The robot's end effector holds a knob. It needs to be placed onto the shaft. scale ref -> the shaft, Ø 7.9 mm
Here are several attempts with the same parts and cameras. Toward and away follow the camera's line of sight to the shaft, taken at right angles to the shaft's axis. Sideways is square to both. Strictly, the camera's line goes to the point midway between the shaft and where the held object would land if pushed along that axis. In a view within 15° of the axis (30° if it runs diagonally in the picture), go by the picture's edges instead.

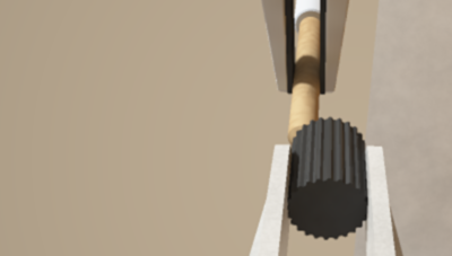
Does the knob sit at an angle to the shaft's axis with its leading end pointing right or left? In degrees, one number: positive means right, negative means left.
0
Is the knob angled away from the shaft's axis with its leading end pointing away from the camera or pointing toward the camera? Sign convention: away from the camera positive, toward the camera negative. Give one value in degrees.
0
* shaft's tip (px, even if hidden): (302, 141)
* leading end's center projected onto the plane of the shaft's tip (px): (328, 141)

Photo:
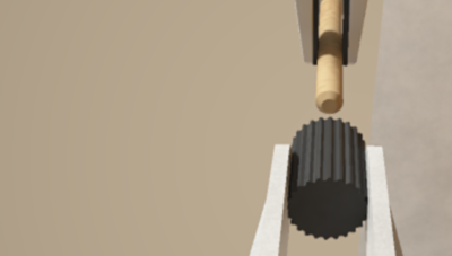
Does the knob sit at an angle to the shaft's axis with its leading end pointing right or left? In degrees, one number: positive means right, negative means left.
0
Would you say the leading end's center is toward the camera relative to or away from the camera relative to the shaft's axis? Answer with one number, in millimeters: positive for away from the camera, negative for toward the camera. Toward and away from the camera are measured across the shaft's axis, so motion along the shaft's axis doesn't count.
0
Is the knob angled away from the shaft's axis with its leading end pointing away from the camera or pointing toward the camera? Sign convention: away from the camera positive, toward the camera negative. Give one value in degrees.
0
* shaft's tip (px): (329, 105)
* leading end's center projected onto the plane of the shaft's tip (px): (329, 105)

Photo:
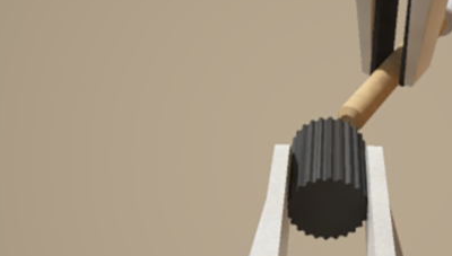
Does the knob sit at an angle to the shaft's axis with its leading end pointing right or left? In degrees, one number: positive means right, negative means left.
-23
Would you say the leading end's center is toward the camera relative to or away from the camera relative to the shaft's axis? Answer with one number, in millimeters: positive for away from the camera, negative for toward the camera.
+1
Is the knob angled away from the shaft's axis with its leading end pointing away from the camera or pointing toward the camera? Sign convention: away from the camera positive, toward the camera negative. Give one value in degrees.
+16
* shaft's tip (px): (347, 121)
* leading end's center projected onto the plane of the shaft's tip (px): (347, 126)
